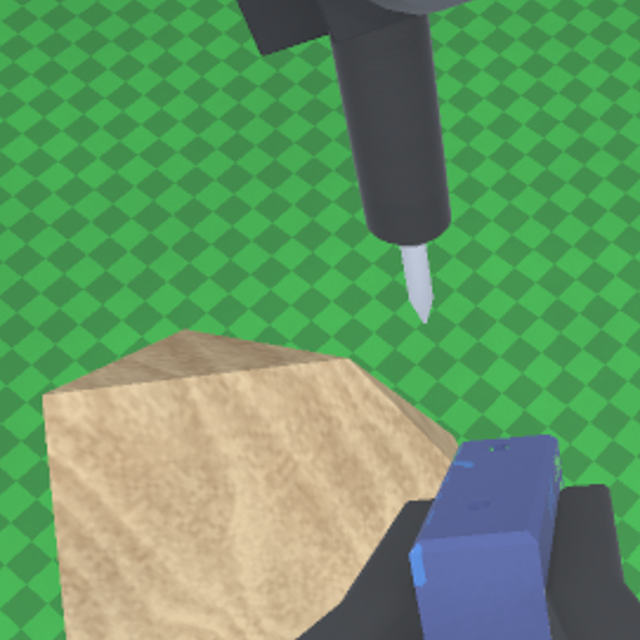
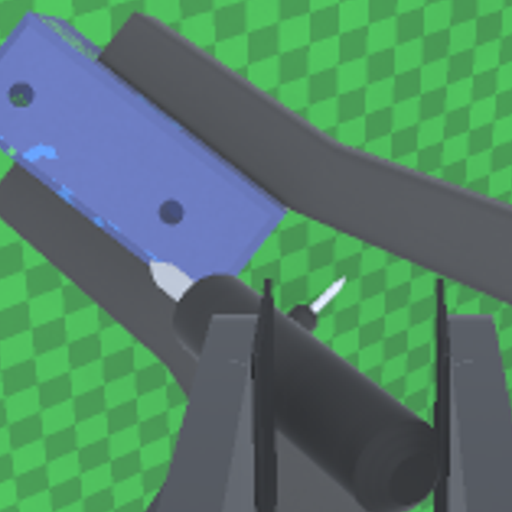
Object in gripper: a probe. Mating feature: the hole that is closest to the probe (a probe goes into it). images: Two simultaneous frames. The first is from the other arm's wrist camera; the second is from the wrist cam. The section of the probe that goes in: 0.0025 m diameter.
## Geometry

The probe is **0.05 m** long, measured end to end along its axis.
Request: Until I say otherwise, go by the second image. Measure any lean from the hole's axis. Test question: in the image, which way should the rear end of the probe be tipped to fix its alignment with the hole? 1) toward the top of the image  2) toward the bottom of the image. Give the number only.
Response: 1

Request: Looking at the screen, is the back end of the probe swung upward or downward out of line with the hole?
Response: downward

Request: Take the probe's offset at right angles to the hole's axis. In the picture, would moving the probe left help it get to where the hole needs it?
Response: Yes

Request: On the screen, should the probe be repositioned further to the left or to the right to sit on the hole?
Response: It should be repositioned further to the left.

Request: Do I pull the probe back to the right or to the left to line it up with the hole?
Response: left

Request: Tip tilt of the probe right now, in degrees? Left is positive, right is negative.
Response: +30°

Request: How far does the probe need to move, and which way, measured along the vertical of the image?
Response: 3.4 mm toward the top
